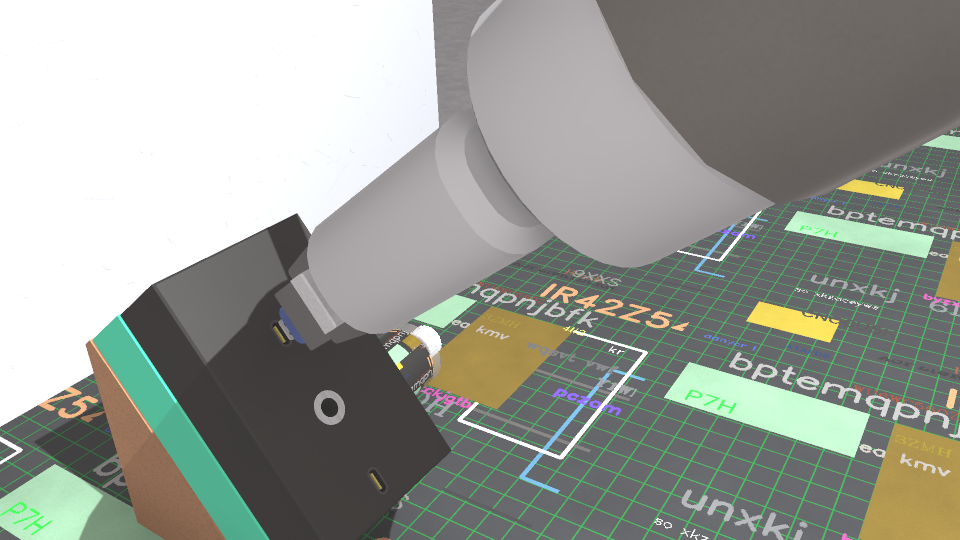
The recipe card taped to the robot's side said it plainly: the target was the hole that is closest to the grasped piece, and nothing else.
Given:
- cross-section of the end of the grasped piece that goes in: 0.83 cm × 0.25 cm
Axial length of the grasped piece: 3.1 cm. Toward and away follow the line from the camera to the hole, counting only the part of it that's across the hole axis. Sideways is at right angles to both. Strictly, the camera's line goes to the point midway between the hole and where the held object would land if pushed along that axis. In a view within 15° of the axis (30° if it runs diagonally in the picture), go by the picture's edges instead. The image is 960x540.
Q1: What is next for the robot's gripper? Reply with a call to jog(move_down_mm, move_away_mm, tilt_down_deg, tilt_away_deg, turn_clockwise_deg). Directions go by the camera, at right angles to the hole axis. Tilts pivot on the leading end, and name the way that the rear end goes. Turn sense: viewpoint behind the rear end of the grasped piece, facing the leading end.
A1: jog(0.0, 0.0, 0, 0, 0)
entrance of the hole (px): (281, 333)
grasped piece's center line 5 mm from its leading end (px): (292, 325)
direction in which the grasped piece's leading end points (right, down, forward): [-0.63, 0.36, 0.68]
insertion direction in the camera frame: [-0.63, 0.36, 0.69]
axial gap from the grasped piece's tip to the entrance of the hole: 4 mm
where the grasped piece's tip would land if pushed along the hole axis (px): (281, 333)
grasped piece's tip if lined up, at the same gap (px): (286, 330)
